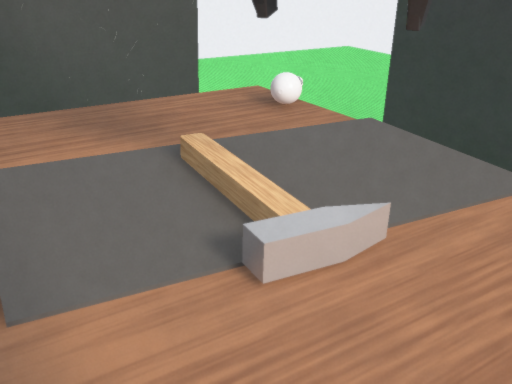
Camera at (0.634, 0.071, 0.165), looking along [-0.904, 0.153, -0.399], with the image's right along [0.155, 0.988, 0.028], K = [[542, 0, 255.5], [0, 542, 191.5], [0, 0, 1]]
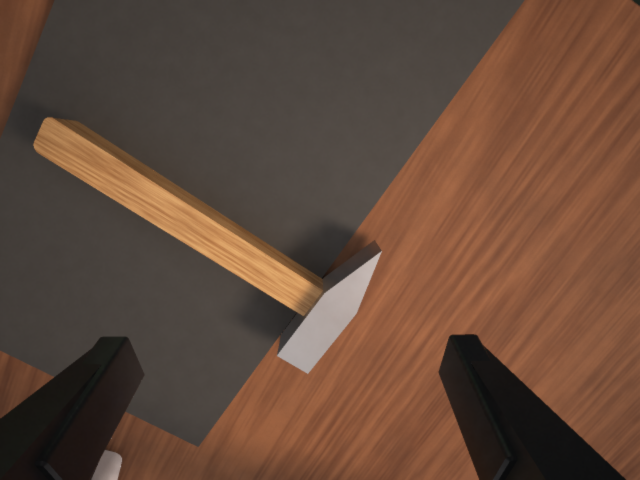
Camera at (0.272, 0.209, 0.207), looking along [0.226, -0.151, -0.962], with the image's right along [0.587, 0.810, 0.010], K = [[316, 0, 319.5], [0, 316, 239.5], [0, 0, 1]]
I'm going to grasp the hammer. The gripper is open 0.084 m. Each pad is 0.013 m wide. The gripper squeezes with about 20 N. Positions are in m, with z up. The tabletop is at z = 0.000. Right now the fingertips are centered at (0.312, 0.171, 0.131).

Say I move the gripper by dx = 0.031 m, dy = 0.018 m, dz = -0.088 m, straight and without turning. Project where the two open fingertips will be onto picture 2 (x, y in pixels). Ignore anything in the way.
(286, 279) and (437, 278)

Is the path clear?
Yes

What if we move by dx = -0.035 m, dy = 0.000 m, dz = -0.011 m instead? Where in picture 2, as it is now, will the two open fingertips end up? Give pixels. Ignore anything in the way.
(70, 246) and (366, 245)

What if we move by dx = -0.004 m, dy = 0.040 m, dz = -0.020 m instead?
(255, 242) and (520, 241)

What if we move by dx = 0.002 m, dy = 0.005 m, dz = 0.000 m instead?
(155, 352) and (460, 350)
